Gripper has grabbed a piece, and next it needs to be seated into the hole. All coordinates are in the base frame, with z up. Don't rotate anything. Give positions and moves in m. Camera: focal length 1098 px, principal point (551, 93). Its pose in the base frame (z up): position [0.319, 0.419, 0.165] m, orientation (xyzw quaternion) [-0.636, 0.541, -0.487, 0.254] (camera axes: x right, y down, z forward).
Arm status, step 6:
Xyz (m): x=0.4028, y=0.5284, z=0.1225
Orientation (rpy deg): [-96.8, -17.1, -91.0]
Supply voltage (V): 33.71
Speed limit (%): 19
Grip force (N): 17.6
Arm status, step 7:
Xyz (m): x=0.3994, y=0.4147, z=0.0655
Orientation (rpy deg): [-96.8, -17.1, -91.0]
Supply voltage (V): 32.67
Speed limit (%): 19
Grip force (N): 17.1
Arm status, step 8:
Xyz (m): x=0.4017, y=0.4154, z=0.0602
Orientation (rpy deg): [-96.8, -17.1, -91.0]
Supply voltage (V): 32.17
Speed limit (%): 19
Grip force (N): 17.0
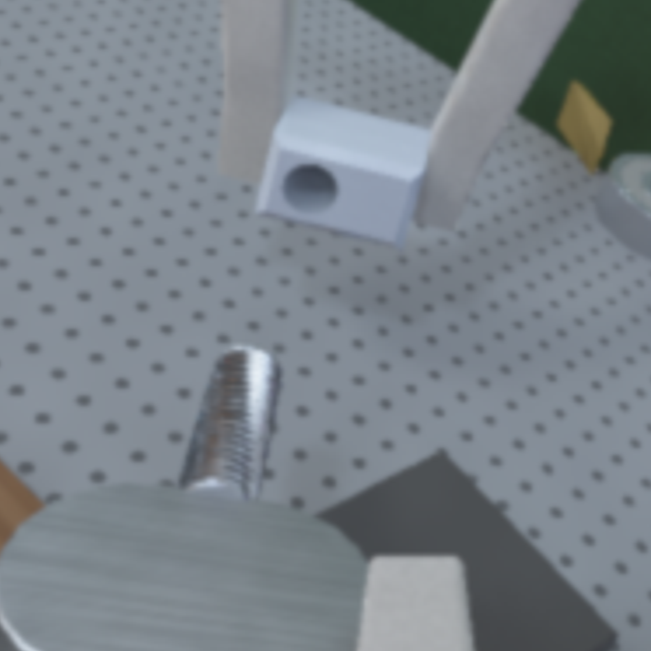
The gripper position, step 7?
x=0.3994, y=0.4147, z=0.0655

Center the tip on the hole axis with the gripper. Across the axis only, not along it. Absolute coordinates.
x=0.4022, y=0.4164, z=0.0639

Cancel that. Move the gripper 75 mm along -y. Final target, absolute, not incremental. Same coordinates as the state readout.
x=0.4017, y=0.3404, z=0.0602
